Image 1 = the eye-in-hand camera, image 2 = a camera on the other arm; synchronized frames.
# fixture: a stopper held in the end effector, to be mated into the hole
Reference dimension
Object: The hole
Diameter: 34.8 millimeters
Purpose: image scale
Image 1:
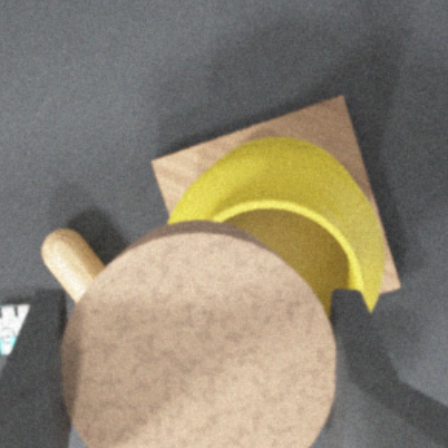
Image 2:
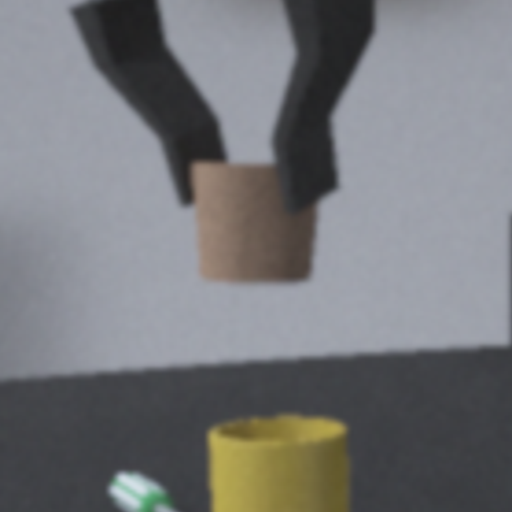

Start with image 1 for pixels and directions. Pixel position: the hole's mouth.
(268, 296)
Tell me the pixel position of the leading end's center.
(198, 318)
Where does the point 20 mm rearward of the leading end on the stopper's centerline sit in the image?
(198, 349)
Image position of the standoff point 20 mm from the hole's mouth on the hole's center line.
(265, 316)
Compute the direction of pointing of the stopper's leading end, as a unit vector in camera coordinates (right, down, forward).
[0.00, -0.26, 0.96]
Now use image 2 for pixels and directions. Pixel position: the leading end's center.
(255, 277)
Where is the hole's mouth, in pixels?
(278, 429)
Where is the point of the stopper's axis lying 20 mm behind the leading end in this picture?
(257, 205)
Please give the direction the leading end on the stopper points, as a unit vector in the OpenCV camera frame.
[-0.03, 0.96, 0.28]
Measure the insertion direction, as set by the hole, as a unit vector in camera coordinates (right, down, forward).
[0.03, 0.98, 0.22]
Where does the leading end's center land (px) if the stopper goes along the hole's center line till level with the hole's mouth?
(260, 424)
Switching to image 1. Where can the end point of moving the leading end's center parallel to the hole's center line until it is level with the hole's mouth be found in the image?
(216, 275)
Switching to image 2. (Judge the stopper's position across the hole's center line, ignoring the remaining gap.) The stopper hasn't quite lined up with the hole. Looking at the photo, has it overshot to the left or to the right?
It has overshot to the left.
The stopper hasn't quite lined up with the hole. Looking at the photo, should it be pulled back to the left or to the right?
It should be pulled back to the right.
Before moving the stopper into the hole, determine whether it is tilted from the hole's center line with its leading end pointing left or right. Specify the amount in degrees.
3° left
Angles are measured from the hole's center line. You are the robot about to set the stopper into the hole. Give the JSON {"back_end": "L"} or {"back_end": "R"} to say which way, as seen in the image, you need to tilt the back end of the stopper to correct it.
{"back_end": "L"}
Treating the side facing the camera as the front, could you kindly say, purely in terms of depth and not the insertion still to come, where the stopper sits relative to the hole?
Behind it
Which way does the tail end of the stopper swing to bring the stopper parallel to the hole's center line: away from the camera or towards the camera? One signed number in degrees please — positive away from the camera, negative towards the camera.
+4
